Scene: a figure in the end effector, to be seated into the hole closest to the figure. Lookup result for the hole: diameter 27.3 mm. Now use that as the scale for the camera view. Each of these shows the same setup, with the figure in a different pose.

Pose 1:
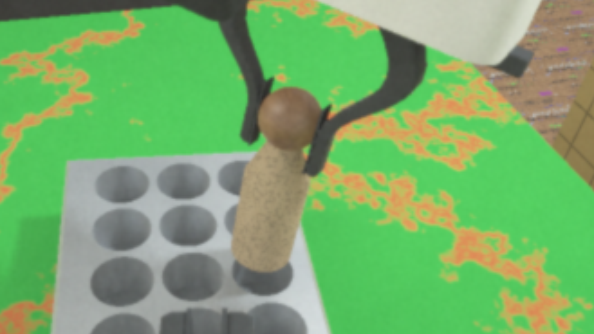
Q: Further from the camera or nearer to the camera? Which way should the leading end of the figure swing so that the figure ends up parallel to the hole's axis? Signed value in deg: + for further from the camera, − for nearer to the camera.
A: 2

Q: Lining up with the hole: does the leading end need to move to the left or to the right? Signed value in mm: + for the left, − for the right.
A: -1.9

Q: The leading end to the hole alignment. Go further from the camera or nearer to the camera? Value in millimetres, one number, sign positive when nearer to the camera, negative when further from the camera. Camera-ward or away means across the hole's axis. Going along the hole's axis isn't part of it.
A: 1.4

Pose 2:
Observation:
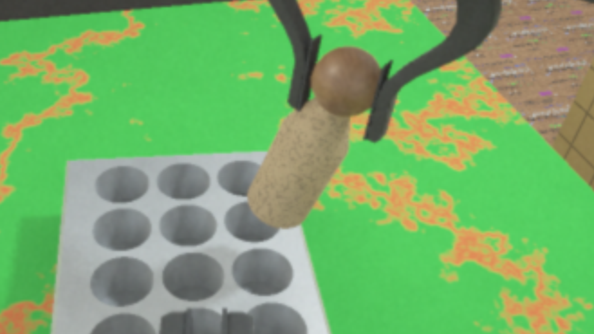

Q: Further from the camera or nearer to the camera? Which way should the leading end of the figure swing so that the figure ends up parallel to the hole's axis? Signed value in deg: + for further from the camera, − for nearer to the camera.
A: -7

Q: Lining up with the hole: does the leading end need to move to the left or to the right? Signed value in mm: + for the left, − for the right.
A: 2.8

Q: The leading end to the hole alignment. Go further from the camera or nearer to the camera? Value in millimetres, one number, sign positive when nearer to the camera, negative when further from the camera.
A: 5.9
